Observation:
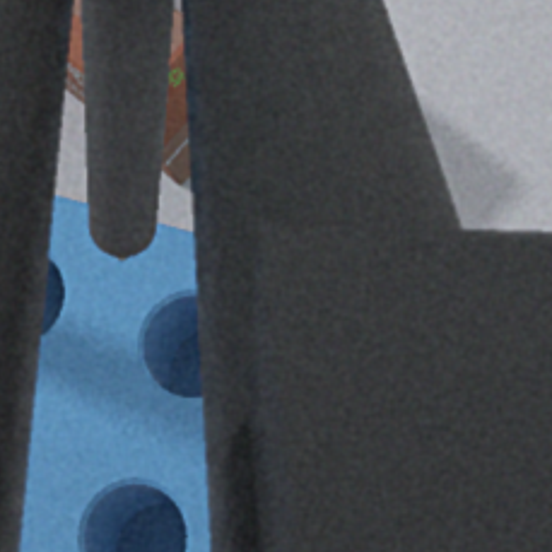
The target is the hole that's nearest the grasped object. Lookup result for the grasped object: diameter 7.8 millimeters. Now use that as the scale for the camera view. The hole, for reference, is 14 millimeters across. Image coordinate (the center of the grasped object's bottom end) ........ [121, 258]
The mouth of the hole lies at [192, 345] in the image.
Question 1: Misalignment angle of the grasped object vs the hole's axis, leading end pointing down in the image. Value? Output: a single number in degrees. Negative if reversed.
1
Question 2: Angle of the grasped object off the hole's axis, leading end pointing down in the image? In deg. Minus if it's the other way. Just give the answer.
1
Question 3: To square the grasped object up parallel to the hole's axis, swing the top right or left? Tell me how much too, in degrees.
Left, 12°
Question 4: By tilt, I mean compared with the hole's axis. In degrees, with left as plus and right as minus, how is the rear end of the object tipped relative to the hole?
-12°
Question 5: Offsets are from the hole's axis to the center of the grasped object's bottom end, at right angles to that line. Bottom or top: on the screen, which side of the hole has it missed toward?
top
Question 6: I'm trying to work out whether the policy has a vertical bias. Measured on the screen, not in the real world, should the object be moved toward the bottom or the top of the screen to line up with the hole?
Bottom
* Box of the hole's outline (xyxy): [142, 294, 243, 396]
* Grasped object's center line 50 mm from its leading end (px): [124, 124]
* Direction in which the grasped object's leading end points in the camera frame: [0.02, 0.41, 0.91]
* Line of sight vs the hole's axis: 15°
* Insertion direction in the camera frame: [0.24, 0.38, 0.89]
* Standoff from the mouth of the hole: 39 mm
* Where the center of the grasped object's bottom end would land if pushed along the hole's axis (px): [182, 328]
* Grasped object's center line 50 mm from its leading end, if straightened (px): [13, 135]
